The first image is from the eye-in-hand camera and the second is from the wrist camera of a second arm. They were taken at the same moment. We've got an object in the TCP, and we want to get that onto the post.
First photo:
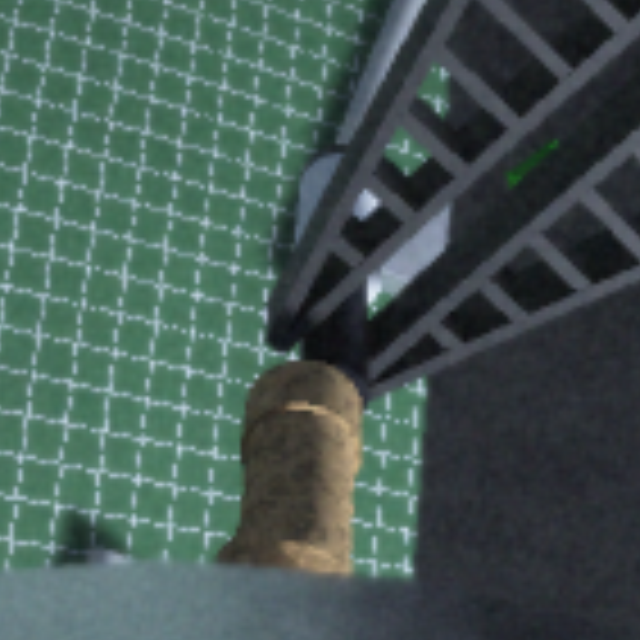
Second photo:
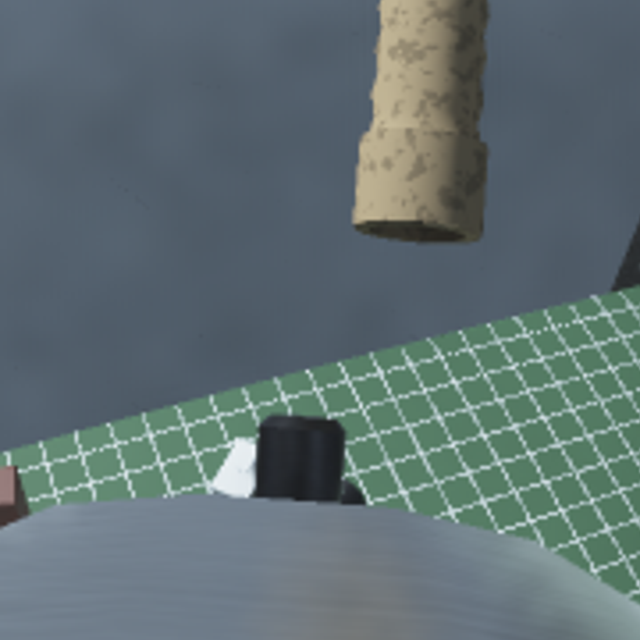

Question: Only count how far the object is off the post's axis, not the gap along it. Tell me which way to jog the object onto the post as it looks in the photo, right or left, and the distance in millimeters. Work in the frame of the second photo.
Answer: Left, 13.8 millimeters
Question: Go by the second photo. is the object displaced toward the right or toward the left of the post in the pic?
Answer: toward the right
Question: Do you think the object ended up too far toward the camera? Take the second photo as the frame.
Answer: Yes
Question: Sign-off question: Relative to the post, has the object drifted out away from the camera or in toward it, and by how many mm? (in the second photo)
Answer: In toward the camera, 7.8 mm
